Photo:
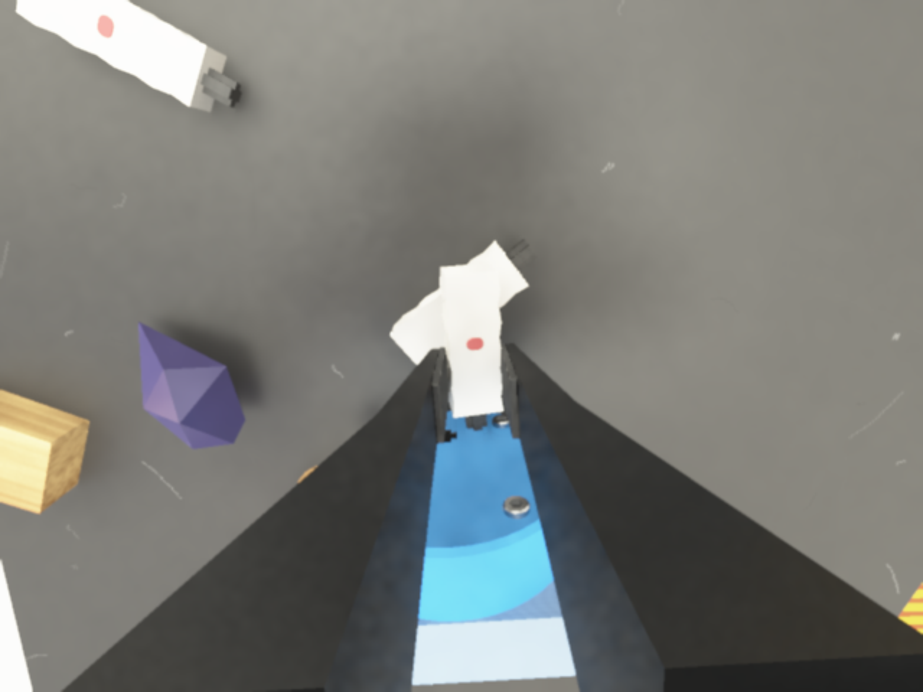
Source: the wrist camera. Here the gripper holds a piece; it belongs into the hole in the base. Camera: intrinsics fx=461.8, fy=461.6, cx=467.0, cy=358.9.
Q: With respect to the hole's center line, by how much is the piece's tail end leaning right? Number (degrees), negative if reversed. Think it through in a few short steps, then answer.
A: Tip at (476,425)
50 mm back along its center line: (468,279)
If it were straight, that would be at (466,278)
The difference has a component of 1.6 px right
At about 3.38 px/mm, that's 1.6 / 3.38 = 0.5 mm
Its tail end leans asin(0.5 / 50) = 1° that way, so its tip points left
Answer: 1
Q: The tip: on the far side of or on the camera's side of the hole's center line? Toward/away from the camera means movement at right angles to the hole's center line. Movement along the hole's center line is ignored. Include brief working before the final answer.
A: Tip at (476,425), hole at (444,436)
Gap along the axis ≈ 0.3 mm
Pushed straight in, it lands at (476,426)
Its miss has a component of 7.0 px away from the camera
Scale that way ≈ 1.52 px/mm
Offset = 7.0 / 1.52 = 4.6 mm
Answer: Far side
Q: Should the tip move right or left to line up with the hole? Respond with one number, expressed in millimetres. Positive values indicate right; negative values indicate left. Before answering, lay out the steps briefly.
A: Tip at (476,425), hole at (444,436)
Gap along the axis ≈ 0.3 mm
Pushed straight in, it lands at (476,426)
Its miss has a component of 32.4 px right
Scale that way ≈ 3.01 px/mm
Offset = 32.4 / 3.01 = 10.8 mm
Answer: -10.8
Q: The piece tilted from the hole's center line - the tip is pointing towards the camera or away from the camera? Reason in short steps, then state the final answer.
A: If it were straight, the piece would be seen about 61° from end-on
It's seen about 58° from end-on
Its tail end leans 61 - 58 = 3° towards the camera, so its tip points away from the camera
Answer: Away
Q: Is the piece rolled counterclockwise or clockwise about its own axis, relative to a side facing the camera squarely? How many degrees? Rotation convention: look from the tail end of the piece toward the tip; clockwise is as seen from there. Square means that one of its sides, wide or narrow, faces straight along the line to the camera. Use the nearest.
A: Can't tell exactly from this view: probably between 18° clockwise and 14° counterclockwise. A closer look or another angle would help.
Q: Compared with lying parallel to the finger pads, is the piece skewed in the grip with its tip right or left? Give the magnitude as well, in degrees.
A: Left, 1°
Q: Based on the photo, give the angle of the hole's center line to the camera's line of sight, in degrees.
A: 60°
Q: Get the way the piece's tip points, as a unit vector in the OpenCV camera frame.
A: [0.05, 0.91, 0.41]
